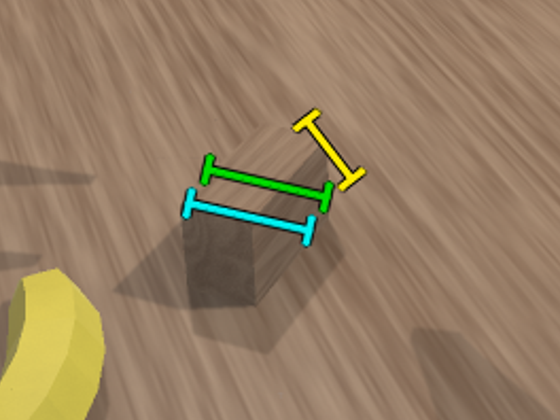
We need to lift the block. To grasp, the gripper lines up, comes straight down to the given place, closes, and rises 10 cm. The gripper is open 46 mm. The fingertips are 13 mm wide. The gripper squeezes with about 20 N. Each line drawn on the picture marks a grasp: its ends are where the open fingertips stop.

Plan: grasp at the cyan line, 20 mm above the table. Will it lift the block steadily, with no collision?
Yes
